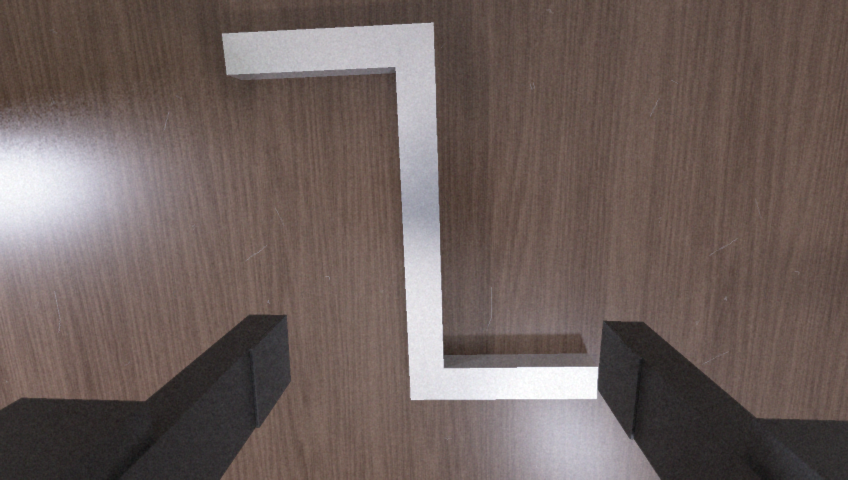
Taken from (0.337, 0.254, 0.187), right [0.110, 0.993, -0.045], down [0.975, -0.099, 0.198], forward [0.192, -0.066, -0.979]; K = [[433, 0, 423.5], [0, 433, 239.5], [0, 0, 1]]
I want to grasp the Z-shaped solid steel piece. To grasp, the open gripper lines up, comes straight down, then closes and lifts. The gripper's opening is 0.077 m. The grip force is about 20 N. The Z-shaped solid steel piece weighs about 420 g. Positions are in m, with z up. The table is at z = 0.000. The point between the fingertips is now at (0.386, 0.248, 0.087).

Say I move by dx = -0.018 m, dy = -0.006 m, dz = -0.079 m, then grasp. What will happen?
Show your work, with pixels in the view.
Open fingertips: (332, 227) and (515, 229)
Their height above the table: 0.008 m
Way in: clear.
The fingers overlap it by 0.005 m from their tips.
Width at the pads: 0.015 m
Once gripped, the pads press on it head-on.
Weight: about 420 g
Center of mass: (421, 225), 0.002 m horizontally from the middle of where it's gripped
The pads can hold that.
Answer: It's held firmly, and lifts cleanly.
